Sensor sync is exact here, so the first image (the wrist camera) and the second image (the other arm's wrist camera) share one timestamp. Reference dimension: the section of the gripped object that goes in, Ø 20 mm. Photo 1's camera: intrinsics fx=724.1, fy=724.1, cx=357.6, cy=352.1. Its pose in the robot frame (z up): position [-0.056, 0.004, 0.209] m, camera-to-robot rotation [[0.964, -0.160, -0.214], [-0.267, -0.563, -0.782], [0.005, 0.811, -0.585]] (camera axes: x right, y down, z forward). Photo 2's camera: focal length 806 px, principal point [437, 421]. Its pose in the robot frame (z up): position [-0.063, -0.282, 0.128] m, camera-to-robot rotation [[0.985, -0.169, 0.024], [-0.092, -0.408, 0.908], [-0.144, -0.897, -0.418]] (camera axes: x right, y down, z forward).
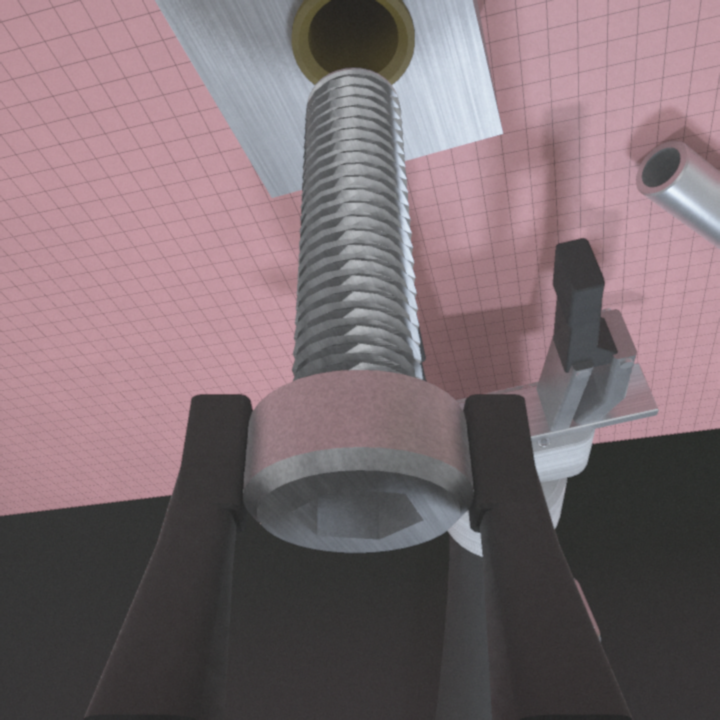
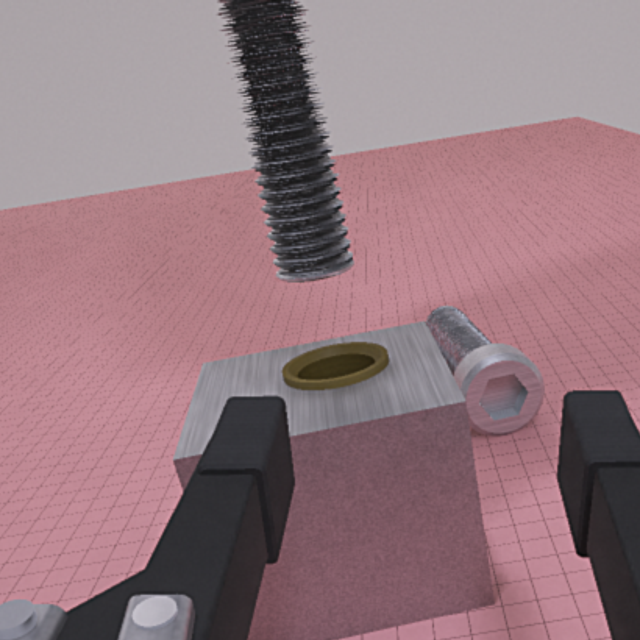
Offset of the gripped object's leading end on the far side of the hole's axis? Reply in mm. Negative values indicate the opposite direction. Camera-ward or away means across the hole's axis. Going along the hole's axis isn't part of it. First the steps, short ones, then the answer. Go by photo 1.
Photo 1: tip at [353, 108], hole at [353, 44]
Photo 2: tip at [316, 271], hole at [334, 361]
Let g be the gap along the axis, d the offset away from photo 1's camera, and s the offset to the right in photo 1
s ≈ 0.0 mm
In photo 1 it looks 12.2 mm out along the axis: 0.52 g + 0.86 d = 12.2
In photo 2 it looks 22.5 mm out along the axis: 0.94 g - 0.31 d - 0.12 s = 22.5
Solving: g = 23.9 mm, d = -0.2 mm
=> -0.2
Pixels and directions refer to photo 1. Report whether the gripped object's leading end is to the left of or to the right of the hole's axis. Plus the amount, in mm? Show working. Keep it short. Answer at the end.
Tip at [353, 108], hole at [353, 44]
Gap along the axis ≈ 23.7 mm
Pushed straight in, it lands at [353, 43]
Its miss has a component of 0.0 px to the left
Scale that way ≈ 4.46 px/mm
Offset = 0.0 / 4.46 = 0.0 mm
=> 0.0 mm
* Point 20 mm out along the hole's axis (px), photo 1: [353, 98]
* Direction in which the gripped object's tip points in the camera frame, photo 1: [-0.01, -0.81, 0.59]
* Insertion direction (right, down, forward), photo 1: [0.00, -0.81, 0.59]
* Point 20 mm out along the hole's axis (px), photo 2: [319, 286]
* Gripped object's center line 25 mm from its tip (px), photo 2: [294, 167]
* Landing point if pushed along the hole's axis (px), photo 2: [335, 360]
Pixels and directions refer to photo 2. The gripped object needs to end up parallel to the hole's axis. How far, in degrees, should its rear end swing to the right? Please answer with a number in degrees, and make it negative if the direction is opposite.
0
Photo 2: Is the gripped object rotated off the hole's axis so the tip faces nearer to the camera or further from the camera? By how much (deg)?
0 degrees
